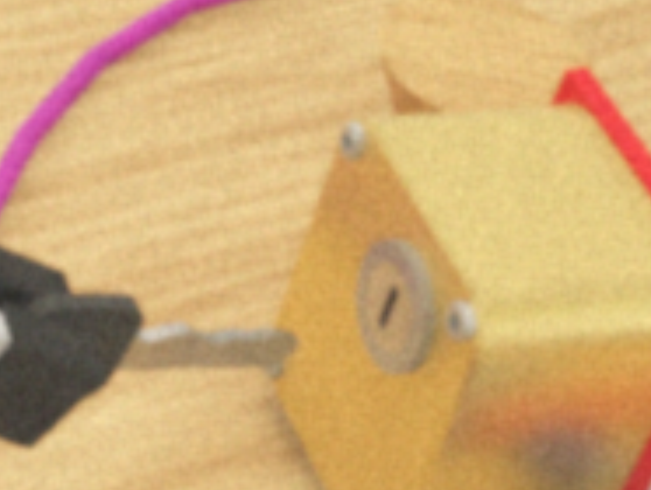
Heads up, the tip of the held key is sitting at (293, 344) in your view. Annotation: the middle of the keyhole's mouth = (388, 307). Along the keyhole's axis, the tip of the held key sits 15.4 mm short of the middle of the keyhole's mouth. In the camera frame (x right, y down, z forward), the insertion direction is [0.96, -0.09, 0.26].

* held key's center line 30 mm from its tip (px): (138, 346)
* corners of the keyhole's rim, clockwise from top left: (393, 282), (399, 292), (383, 332), (377, 322)
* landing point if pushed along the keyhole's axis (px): (381, 335)
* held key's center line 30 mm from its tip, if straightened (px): (117, 361)
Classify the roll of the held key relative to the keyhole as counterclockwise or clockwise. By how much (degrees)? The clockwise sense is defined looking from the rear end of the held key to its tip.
Hard to tell from this view: somewhere between 28.0° clockwise and 3.0° counterclockwise. I'd look again from closer, or from another side.
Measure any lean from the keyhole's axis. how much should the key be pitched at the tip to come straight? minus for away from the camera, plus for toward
+13.2°
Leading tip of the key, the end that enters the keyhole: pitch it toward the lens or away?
Toward the lens
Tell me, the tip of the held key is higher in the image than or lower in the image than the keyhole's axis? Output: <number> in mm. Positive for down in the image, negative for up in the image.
4.3
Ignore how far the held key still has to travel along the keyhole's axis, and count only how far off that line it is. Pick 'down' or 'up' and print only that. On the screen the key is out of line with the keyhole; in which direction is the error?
down
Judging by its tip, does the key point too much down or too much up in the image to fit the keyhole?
down
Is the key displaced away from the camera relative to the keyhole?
Yes
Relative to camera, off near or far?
Far
